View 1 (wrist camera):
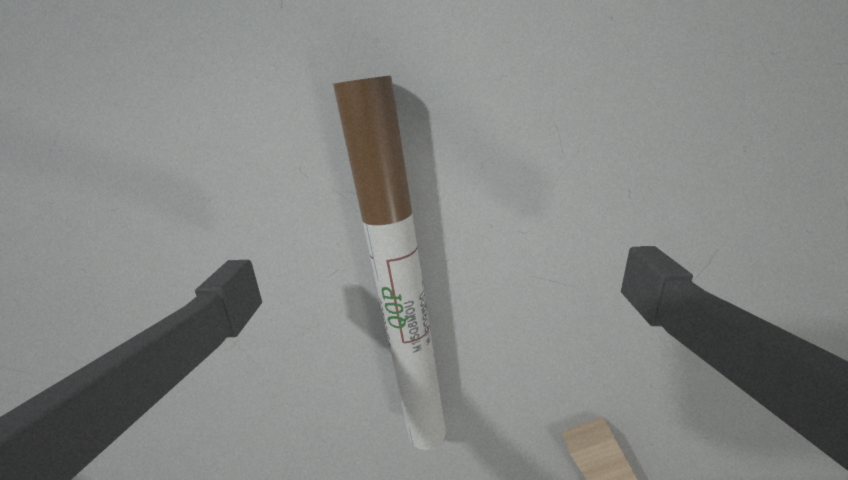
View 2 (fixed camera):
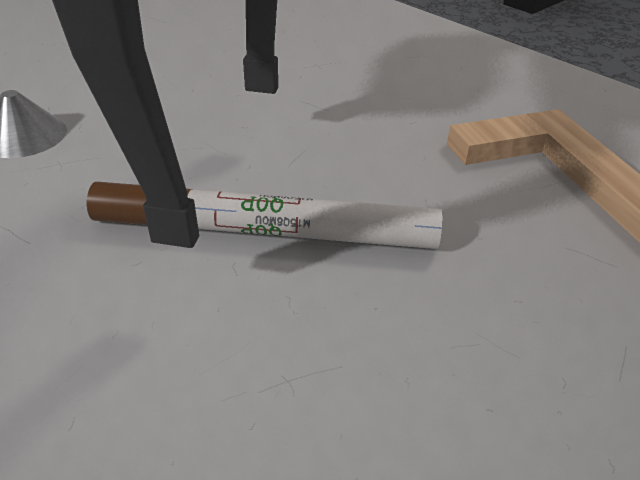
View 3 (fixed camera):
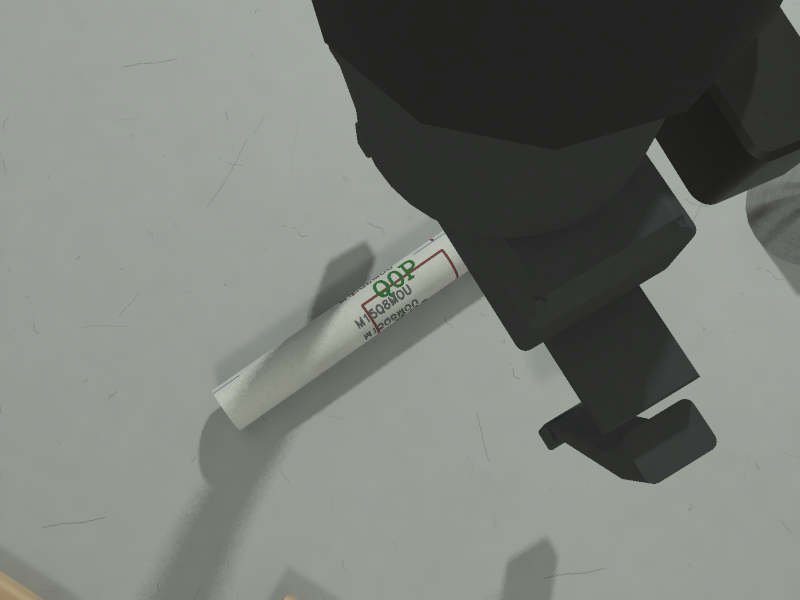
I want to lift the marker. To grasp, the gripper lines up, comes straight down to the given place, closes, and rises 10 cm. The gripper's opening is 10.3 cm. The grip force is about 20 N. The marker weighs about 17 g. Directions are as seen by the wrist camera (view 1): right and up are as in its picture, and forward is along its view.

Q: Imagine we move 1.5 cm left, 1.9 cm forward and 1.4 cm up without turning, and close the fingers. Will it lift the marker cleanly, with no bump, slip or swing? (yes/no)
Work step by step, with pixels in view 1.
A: Open fingertips: (240, 234) and (546, 223)
Their height above the table: 0.5 cm
Way in: clear.
The fingers overlap it by 1.2 cm from their tips.
Width at the pads: 1.6 cm
Once gripped, the pads press on it head-on.
Weight: about 17 g
Center of mass: (401, 294), 2.4 cm horizontally from the middle of where it's gripped
The pads can hold that.
Answer: yes

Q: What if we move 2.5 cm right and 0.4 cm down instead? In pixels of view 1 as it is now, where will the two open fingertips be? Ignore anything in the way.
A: (346, 296) and (715, 285)

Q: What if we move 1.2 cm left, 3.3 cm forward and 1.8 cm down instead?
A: (264, 319) and (540, 311)

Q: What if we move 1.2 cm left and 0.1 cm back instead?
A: (213, 282) and (581, 270)

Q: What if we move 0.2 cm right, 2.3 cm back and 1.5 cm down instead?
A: (222, 362) and (694, 351)

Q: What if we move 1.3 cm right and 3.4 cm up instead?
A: (304, 163) and (672, 147)

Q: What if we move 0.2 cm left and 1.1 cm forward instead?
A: (268, 277) and (599, 267)
